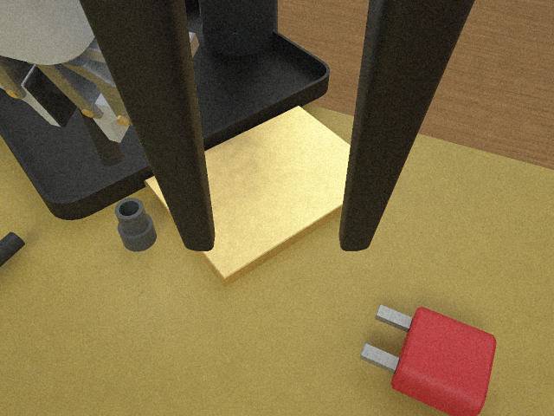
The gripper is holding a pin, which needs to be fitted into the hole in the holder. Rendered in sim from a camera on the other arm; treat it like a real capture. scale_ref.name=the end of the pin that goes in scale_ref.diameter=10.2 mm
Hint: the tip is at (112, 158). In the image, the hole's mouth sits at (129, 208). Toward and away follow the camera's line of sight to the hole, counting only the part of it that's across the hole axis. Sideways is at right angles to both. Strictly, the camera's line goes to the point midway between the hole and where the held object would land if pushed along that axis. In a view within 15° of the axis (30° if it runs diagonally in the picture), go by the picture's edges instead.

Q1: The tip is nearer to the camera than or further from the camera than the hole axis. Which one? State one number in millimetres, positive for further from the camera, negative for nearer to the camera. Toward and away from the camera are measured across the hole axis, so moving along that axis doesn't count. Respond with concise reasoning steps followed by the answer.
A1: Tip at (112, 158), hole at (129, 208)
Gap along the axis ≈ 35.3 mm
Pushed straight in, it lands at (129, 207)
Its miss has a component of 1.0 px further from the camera
Scale that way ≈ 1.37 px/mm
Offset = 1.0 / 1.37 = 0.7 mm
Answer: 0.7
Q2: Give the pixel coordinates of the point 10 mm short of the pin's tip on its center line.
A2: (105, 142)
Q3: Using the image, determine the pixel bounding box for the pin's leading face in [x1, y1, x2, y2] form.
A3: [101, 152, 123, 165]
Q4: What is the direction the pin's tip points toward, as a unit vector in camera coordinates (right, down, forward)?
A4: [0.06, 0.70, 0.72]
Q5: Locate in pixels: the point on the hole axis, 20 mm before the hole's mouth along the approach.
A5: (119, 182)
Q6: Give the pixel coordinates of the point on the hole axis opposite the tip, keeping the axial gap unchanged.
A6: (111, 160)
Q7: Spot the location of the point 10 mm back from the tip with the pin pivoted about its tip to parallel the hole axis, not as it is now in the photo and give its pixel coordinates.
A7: (106, 143)
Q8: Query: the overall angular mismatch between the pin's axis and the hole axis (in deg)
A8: 5 degrees
